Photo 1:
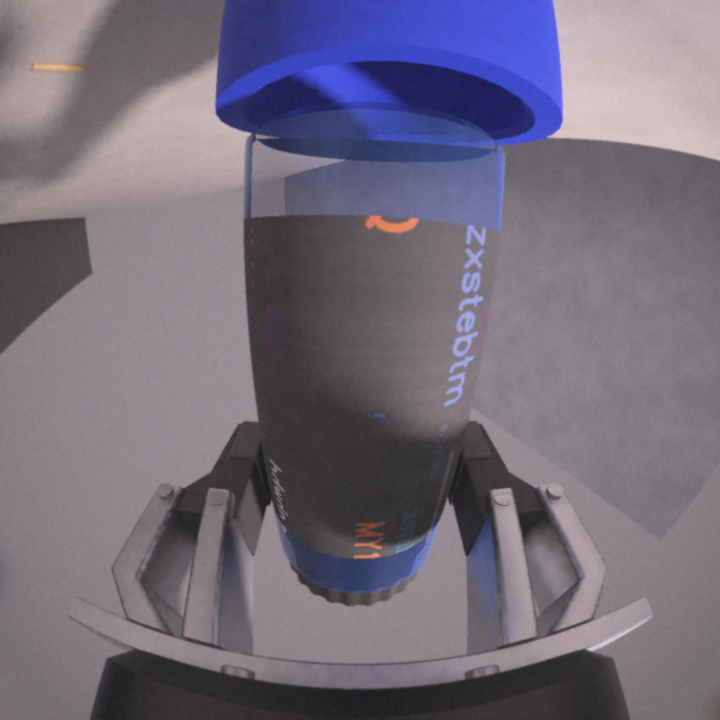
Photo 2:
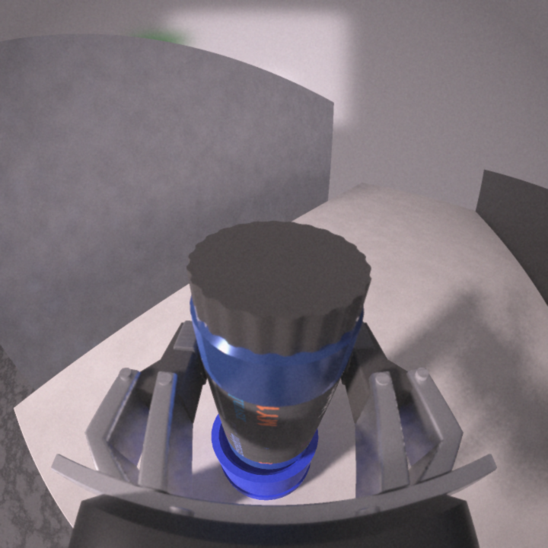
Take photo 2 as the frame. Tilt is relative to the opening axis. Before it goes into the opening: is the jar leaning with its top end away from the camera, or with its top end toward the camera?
toward
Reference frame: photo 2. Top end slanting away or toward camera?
toward
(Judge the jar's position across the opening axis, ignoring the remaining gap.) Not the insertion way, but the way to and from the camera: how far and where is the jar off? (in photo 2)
2 mm too close to the camera
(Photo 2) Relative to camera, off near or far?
Near
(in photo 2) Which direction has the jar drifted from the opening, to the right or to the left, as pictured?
It has drifted to the right.
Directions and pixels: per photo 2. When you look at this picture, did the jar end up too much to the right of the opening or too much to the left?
right
